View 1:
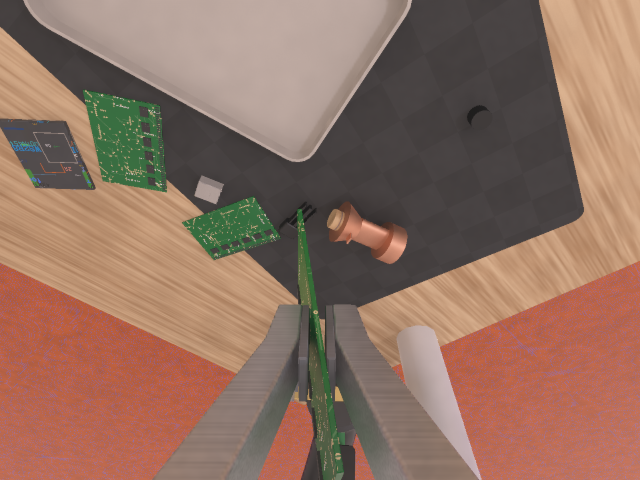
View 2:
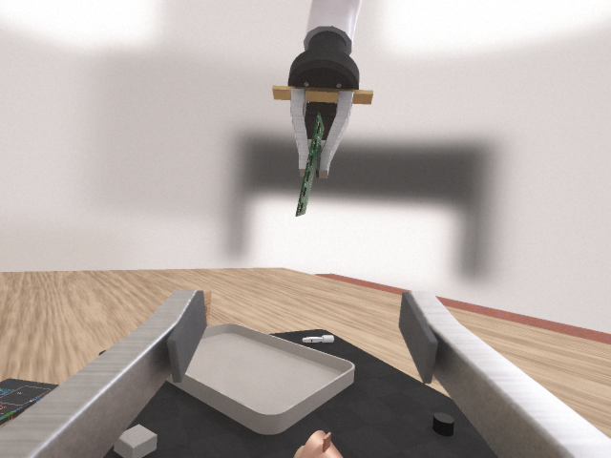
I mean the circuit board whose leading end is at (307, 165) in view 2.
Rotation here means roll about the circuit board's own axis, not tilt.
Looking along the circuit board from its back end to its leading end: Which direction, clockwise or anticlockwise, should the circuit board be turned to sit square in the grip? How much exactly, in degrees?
8 degrees clockwise

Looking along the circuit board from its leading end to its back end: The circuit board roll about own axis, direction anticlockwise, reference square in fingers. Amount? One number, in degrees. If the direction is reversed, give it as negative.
-8
